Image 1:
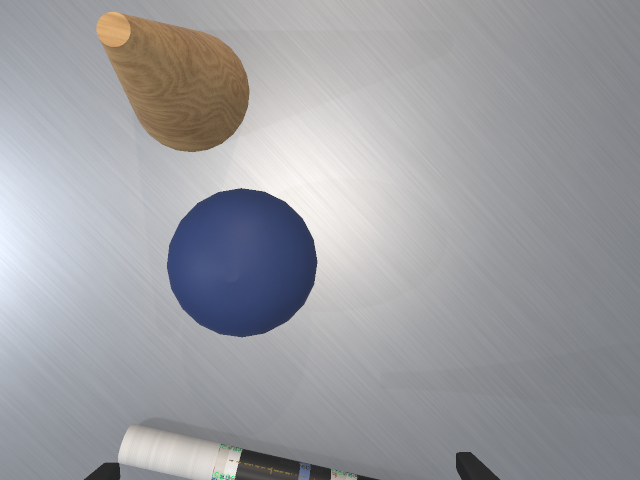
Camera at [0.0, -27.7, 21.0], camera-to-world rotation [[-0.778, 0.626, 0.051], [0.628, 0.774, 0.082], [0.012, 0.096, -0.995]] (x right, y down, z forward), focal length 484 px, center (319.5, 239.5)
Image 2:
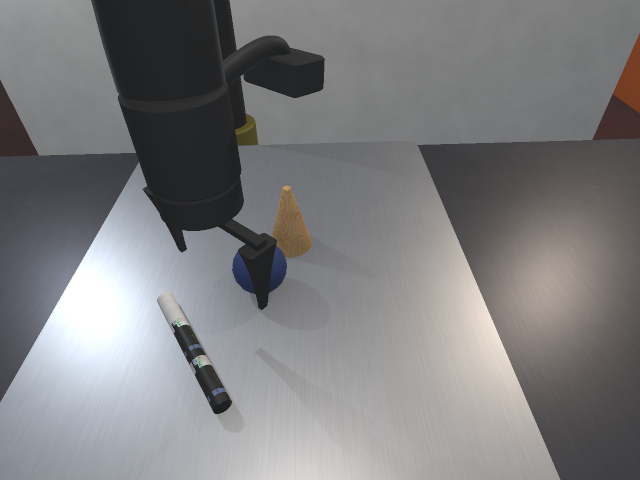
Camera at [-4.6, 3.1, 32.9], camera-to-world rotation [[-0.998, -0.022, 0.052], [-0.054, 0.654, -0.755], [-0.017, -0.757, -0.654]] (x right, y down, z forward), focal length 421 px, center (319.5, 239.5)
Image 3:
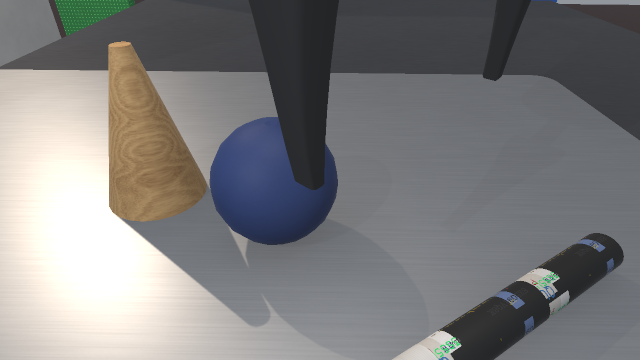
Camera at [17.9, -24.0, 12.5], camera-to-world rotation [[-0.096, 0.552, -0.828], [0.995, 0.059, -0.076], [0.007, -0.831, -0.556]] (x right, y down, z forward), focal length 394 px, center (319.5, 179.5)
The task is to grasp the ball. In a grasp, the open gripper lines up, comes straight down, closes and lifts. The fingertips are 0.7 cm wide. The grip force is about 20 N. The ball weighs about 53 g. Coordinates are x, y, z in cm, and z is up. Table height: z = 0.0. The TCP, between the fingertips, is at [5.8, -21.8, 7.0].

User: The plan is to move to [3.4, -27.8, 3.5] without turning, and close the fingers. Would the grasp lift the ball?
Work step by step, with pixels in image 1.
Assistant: Open fingertips: [100, 253] and [381, 246]
Their height above the table: 3.5 cm
Way in: clear.
The fingers overlap it by 2.1 cm from their tips.
Width at the pads: 5.2 cm
Once gripped, the pads press on it about 15° from head-on.
Weight: about 53 g
Center of mass: [243, 262], 0.5 cm horizontally from the middle of where it's gripped
The pads can hold that.
Answer: Yes
